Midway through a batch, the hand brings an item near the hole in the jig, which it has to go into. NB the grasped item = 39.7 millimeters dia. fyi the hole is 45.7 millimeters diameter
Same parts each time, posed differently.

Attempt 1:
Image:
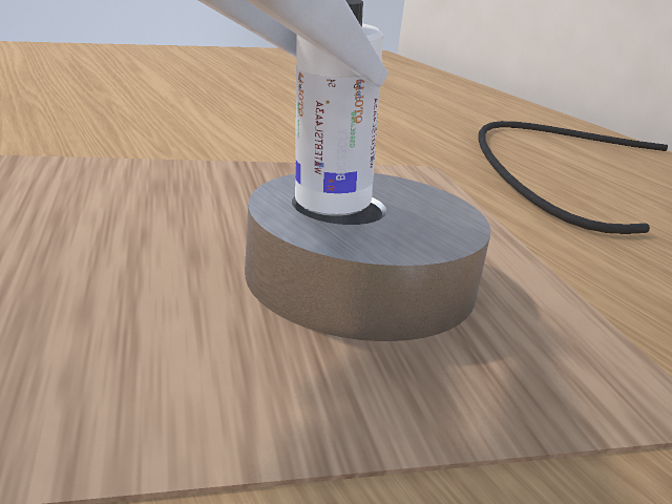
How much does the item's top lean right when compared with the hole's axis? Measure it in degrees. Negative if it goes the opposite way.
-4

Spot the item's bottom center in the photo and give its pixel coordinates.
(333, 200)

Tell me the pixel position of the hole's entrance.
(339, 205)

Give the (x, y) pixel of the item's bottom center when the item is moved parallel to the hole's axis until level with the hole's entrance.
(333, 203)

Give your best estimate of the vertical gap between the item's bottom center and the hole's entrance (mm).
1.8 mm

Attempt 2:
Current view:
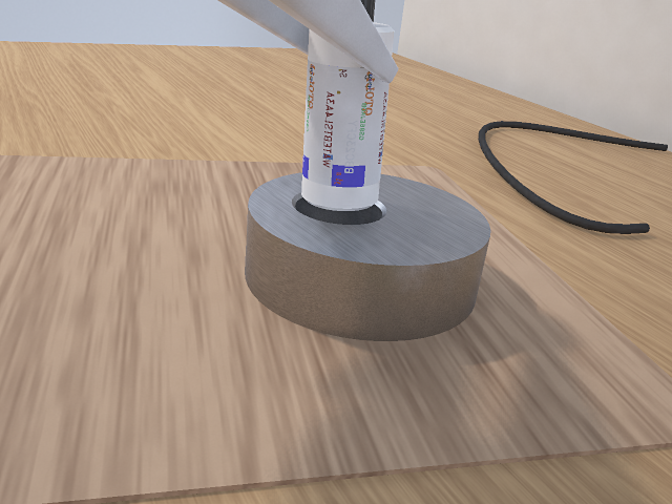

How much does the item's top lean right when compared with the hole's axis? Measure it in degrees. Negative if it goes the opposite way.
-2

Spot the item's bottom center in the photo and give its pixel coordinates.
(339, 199)

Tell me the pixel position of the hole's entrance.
(339, 205)

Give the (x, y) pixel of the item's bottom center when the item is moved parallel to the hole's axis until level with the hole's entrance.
(338, 205)

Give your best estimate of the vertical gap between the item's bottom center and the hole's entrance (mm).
3.5 mm

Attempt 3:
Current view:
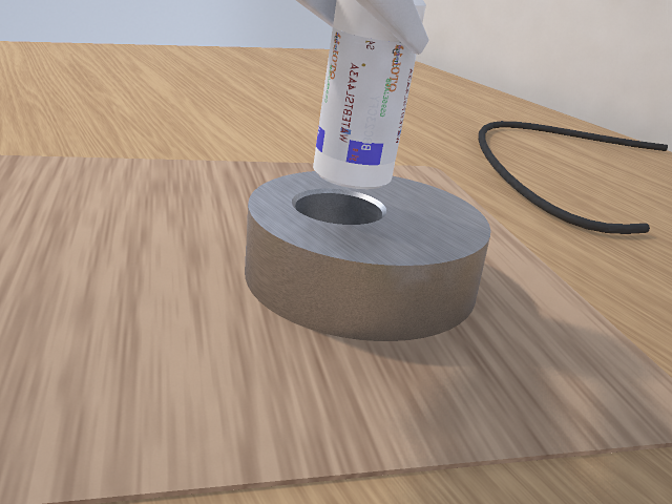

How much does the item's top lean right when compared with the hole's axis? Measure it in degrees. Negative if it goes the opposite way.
+3

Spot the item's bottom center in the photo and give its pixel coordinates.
(351, 175)

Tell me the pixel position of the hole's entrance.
(339, 205)

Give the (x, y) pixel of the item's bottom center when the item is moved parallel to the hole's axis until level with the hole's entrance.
(347, 210)

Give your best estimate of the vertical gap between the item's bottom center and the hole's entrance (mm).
18.9 mm

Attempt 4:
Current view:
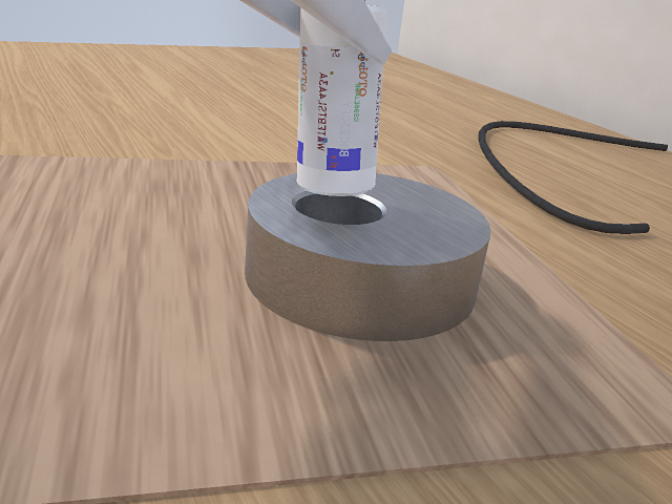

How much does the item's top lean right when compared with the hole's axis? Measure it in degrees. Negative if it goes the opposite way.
-4

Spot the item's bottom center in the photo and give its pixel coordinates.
(335, 186)

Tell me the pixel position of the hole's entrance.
(339, 205)

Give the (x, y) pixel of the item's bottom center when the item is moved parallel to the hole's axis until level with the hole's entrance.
(333, 207)

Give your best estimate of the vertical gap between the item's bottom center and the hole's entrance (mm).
11.6 mm
